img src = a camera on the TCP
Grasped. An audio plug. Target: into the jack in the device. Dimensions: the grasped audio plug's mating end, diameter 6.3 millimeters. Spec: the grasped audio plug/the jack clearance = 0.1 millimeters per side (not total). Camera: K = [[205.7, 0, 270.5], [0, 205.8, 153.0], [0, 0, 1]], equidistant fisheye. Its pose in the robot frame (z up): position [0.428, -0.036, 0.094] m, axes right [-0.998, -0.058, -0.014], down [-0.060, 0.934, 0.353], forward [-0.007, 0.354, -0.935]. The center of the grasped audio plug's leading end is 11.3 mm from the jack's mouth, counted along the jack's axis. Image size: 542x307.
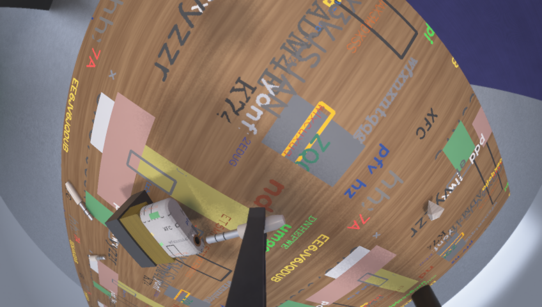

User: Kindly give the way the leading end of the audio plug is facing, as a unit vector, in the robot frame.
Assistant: [0.90, 0.44, 0.00]
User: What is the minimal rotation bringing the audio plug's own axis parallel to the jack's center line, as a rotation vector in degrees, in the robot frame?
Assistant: [0, 0, -1]
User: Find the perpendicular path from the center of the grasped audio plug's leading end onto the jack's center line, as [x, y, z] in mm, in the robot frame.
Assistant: [0.0, 0.0, -2.6]
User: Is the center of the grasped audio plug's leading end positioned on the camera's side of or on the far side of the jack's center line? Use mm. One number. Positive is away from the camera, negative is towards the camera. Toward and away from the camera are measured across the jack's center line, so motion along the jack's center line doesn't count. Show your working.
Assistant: Leading end at (207, 240), jack at (197, 240)
Gap along the axis ≈ 11.3 mm
Pushed straight in, it lands at (196, 242)
Its miss has a component of 1.4 px towards the camera
Scale that way ≈ 0.69 px/mm
Offset = 1.4 / 0.69 = 2.0 mm
Answer: -2.0
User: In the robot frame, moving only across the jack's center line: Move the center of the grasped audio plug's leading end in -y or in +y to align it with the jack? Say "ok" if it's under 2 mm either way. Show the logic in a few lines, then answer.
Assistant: Move down in the image ≈ -1.5 mm, along [-0.34, 0.72, 0.61]
Move away from the camera ≈ 2.1 mm, along [-0.26, 0.55, -0.79]
y: -1.5 × 0.72 + 2.1 × 0.55 = 0.1 mm
Answer: ok
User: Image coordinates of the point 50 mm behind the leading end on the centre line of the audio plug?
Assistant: (265, 224)
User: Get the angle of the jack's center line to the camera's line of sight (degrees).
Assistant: 55°
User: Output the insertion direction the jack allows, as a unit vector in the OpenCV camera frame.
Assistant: [-0.93, 0.34, 0.14]
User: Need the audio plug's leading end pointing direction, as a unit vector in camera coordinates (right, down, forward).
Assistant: [-0.92, 0.35, 0.15]
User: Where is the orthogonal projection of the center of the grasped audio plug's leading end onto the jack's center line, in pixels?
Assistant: (208, 238)
